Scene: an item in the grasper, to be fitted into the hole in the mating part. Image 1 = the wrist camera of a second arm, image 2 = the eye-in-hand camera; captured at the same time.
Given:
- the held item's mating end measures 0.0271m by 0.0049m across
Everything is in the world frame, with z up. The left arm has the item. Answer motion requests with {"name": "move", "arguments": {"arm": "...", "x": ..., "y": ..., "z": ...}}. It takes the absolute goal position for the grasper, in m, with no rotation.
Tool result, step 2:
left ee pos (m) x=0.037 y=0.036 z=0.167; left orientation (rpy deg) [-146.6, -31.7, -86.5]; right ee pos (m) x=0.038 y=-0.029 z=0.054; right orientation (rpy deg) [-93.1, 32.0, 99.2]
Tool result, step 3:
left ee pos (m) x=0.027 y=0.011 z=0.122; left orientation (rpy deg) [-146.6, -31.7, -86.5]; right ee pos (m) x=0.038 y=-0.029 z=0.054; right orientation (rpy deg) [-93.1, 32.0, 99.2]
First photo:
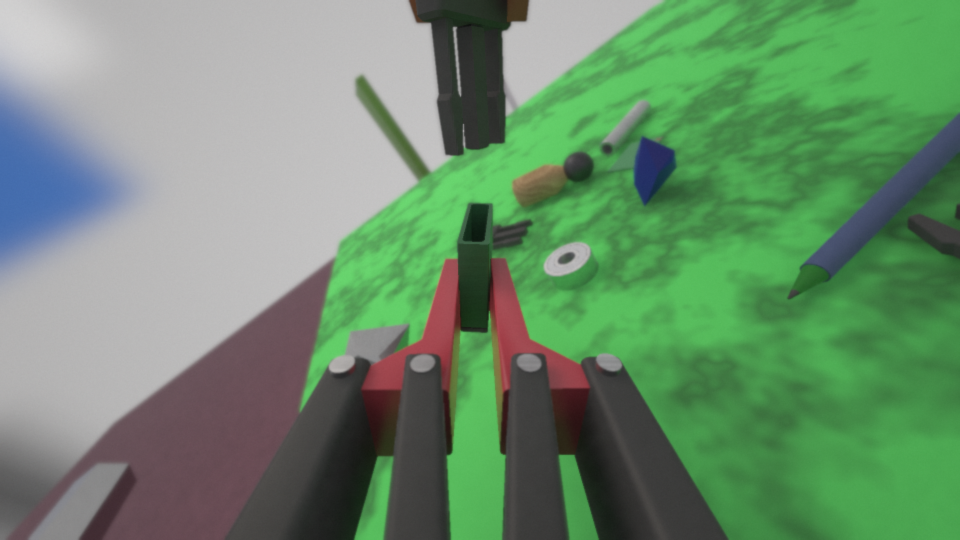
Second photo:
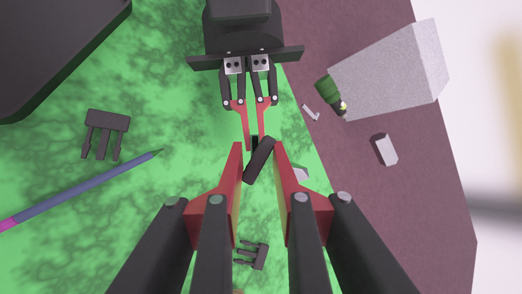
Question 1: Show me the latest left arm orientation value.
[-146.6, -31.7, -86.5]
